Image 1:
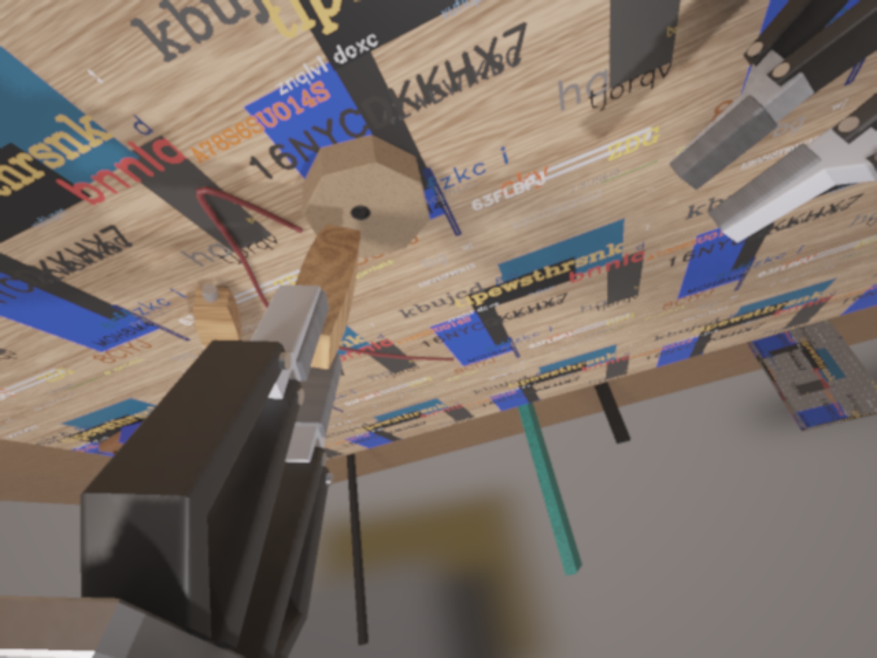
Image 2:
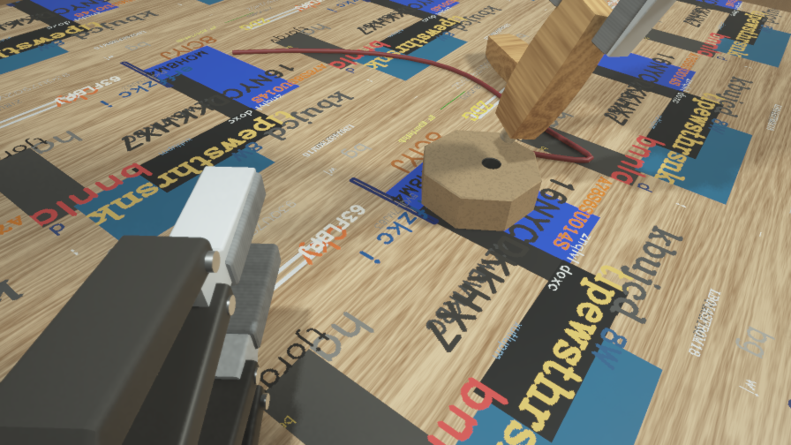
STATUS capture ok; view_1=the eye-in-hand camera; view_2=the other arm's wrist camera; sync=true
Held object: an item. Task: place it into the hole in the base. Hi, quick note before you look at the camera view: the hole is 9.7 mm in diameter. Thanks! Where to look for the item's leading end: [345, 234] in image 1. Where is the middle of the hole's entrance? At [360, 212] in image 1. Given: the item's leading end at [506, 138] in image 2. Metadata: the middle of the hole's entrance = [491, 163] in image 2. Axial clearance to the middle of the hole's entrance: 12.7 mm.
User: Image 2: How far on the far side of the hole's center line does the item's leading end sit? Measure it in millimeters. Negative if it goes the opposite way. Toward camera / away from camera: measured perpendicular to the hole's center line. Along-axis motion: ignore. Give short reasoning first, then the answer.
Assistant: Image 2: tip at [506, 138], hole at [491, 163]
Image 1: tip at [345, 234], hole at [360, 212]
Let g be the gap along the axis, d the offset away from image 2's camera, and s the offset to the right in image 2
s ≈ 5.0 mm
In image 2 it looks 14.3 mm out along the axis: 0.82 g + 0.58 d - 0.01 s = 14.3
In image 1 it looks -8.4 mm across the axis (right is positive): -0.7 d - 0.72 s = -8.4
Solving: g = 12.6 mm, d = 6.9 mm
So: 6.9

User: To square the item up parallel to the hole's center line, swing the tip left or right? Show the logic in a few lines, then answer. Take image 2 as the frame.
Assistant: Tip at [506, 138]
50 mm back along its center line: [560, 58]
If it were straight, that would be at [526, 46]
The difference has a component of 35.8 px right
At about 2.24 px/mm, that's 35.8 / 2.24 = 16.0 mm
Its tail end leans asin(16.0 / 50) = 19° that way, so its tip points left
So: right

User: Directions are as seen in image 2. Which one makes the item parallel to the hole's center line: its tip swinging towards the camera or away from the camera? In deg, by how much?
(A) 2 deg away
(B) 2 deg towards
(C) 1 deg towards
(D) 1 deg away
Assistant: B
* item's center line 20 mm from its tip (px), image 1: [338, 258]
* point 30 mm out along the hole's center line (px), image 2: [501, 114]
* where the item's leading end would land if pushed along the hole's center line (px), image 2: [502, 157]
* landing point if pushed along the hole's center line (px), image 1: [344, 216]

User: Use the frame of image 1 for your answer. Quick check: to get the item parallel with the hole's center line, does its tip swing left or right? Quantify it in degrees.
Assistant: 12 deg left

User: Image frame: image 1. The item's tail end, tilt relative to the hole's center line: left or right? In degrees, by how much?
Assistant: 12 deg left
